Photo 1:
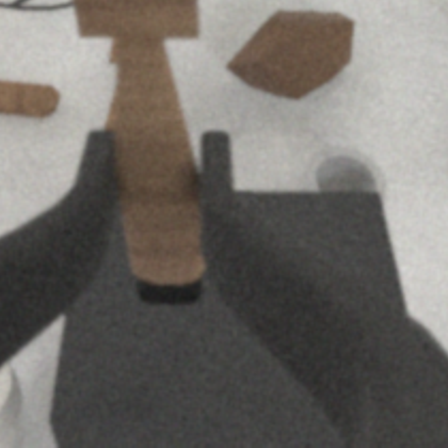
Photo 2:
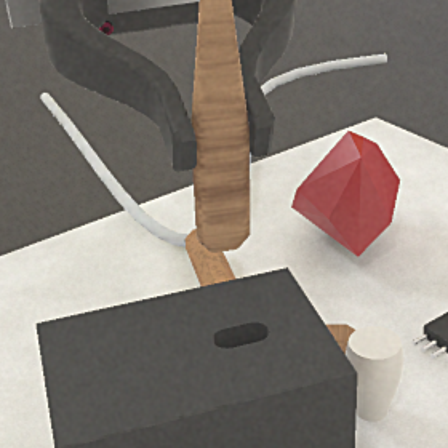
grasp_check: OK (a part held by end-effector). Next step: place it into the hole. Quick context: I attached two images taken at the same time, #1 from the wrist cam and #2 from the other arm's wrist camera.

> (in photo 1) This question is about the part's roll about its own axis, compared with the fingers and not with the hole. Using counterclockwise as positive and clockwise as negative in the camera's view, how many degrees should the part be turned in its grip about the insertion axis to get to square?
+3°

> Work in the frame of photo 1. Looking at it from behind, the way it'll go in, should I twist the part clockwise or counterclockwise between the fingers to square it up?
counterclockwise

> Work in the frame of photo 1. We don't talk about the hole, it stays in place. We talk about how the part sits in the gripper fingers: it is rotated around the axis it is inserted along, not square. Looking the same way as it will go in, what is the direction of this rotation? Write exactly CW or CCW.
CW

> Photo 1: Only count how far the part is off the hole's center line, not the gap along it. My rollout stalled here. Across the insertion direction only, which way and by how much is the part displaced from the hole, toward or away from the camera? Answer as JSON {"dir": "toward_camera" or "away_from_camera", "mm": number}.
{"dir": "toward_camera", "mm": 9.8}

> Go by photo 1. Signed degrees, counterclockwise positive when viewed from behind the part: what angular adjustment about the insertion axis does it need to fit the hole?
+3

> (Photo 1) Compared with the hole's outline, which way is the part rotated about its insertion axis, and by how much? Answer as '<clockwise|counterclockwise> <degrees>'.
clockwise 3

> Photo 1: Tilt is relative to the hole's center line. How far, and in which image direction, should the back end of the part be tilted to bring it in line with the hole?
2° to the right

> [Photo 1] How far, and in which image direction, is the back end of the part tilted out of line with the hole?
2° to the left

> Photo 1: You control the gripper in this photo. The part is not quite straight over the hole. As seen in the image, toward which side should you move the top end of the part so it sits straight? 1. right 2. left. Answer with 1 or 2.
1
